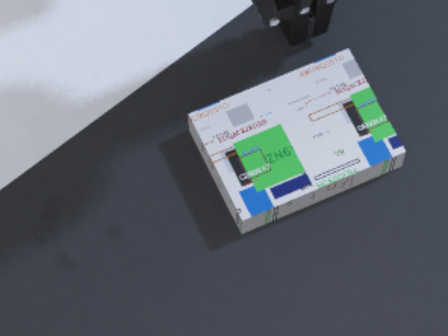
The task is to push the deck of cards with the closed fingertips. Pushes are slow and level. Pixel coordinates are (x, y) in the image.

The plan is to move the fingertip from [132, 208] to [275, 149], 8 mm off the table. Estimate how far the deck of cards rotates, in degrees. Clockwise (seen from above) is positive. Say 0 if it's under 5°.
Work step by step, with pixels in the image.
In the image, it goes mostly right.
The center of mass is at [295, 140].
The push's line passes through the center of mass.
Pushing right, through the center of mass, slides it with almost no turn.
Answer: 0
